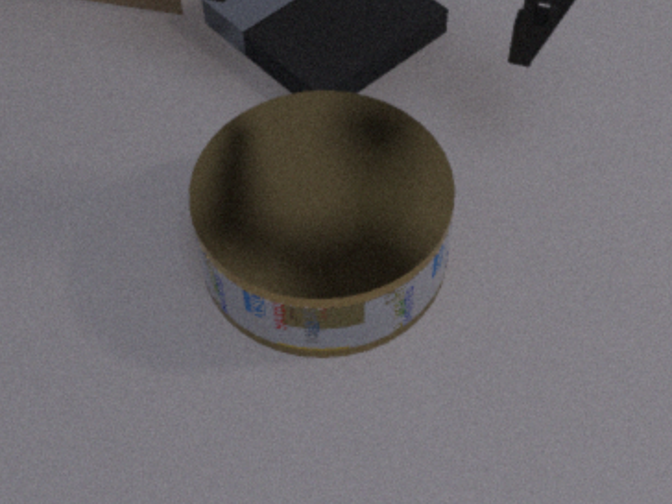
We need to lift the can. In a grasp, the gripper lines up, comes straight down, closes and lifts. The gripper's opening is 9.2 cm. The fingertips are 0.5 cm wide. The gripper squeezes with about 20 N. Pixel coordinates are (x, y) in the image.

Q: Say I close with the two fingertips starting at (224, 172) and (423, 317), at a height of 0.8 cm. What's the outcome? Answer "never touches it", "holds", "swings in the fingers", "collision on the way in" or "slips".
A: holds
